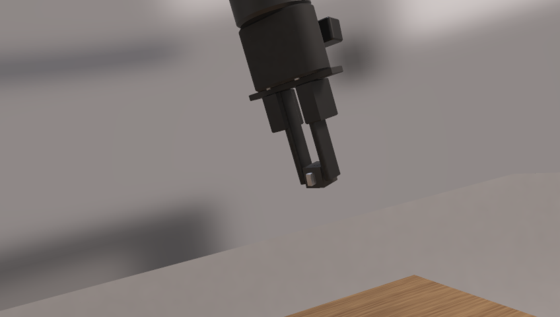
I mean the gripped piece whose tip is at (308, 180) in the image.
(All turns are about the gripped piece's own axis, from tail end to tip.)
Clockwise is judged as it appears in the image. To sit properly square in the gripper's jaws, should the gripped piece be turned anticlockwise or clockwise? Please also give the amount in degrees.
anticlockwise, 6 degrees
